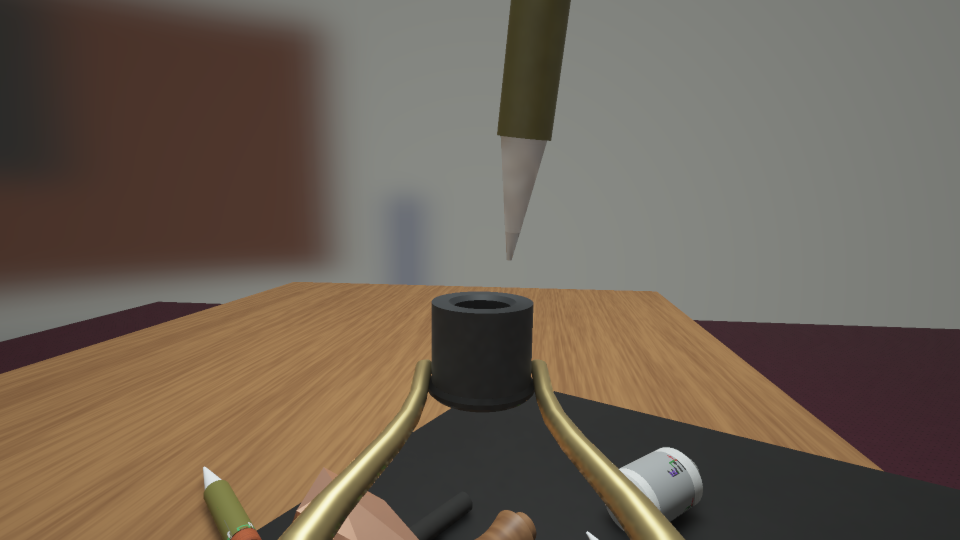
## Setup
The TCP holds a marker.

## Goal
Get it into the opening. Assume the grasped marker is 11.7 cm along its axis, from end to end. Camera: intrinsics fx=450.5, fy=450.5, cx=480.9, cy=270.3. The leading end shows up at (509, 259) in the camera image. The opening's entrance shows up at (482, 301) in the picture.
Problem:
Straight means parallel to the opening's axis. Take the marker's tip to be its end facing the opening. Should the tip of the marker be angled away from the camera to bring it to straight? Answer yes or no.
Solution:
no
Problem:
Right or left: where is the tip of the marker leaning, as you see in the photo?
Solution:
left
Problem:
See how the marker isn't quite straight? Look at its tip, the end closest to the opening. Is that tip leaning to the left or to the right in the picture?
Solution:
Left
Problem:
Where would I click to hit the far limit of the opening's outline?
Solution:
(483, 295)
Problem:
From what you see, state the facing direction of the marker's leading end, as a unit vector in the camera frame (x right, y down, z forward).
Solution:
[-0.10, 0.94, 0.32]
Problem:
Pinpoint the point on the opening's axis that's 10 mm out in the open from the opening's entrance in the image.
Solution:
(482, 272)
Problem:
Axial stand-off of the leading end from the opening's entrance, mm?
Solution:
14.5 mm
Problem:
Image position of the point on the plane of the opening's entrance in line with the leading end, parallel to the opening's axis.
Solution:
(508, 301)
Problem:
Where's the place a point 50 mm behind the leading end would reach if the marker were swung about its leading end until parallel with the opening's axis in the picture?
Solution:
(512, 106)
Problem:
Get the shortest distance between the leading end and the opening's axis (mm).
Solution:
8.8 mm
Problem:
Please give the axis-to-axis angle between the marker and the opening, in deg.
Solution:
11 degrees
